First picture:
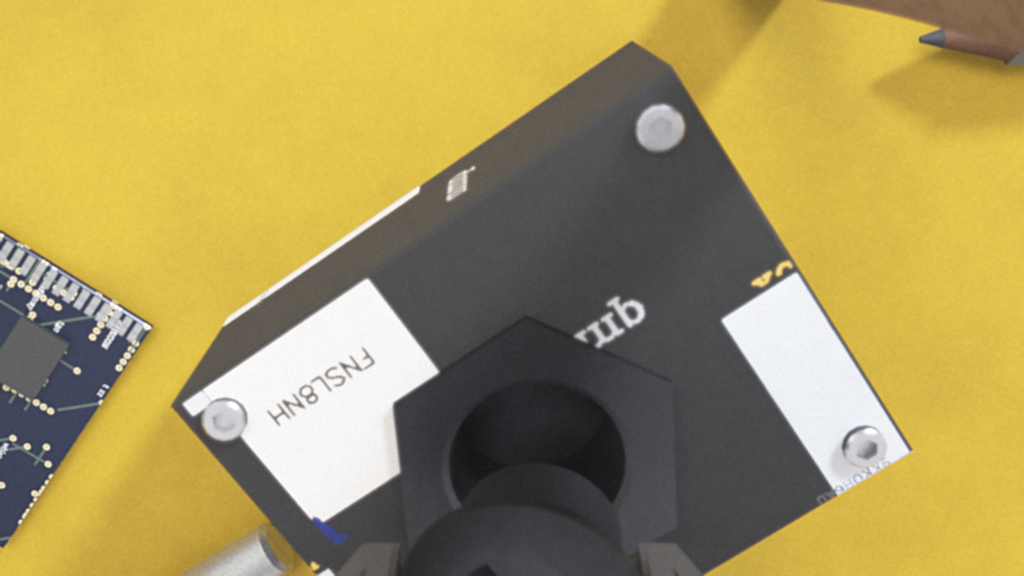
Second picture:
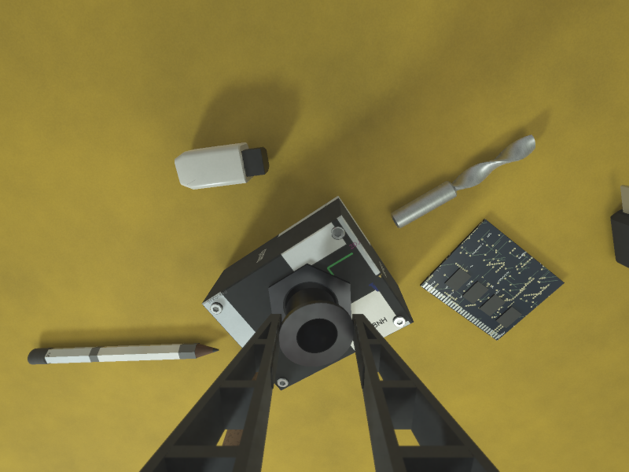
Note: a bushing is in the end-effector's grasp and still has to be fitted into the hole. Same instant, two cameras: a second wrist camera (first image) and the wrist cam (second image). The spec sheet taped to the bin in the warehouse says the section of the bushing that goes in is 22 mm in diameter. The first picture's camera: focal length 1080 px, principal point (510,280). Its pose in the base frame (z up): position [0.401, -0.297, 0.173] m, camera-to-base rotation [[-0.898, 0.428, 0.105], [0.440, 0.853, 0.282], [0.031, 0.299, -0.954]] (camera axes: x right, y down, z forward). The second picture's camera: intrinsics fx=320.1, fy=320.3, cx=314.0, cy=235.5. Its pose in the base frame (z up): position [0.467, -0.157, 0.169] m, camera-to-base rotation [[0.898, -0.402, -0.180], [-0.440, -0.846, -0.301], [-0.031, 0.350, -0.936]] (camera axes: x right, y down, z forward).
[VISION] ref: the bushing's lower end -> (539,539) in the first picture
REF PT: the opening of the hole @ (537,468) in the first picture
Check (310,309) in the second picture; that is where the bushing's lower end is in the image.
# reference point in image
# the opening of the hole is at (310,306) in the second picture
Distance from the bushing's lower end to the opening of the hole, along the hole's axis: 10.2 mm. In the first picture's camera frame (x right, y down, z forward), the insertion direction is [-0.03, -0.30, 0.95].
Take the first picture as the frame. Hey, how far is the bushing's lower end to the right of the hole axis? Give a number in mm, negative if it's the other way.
-0.9
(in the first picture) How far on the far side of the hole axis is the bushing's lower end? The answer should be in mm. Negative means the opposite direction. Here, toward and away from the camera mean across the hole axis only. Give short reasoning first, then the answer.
The first picture: leading end at (539,539), hole at (537,468)
The second picture: leading end at (310,309), hole at (310,306)
Let g be the gap along the axis, d the offset away from the first picture's camera, and s the offset to the right in the first picture
s ≈ -0.9 mm
In the first picture it looks 9.1 mm out along the axis: 0.46 g + 0.89 d + 0.01 s = 9.1
In the second picture it looks 1.4 mm out along the axis: 0.54 g - 0.83 d + 0.15 s = 1.4
Solving: g = 10.4 mm, d = 4.9 mm
=> 4.9
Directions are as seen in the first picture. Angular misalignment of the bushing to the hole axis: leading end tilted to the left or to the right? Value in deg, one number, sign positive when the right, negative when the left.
10
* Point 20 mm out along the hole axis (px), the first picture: (546,545)
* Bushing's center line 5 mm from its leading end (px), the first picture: (534,559)
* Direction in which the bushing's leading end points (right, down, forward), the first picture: [0.15, -0.29, 0.94]
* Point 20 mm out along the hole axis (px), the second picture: (308,333)
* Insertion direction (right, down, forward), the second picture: [0.03, -0.35, 0.94]
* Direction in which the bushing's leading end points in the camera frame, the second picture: [-0.15, -0.35, 0.92]
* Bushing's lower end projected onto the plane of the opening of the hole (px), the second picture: (311,297)
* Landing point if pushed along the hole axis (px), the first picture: (534,500)
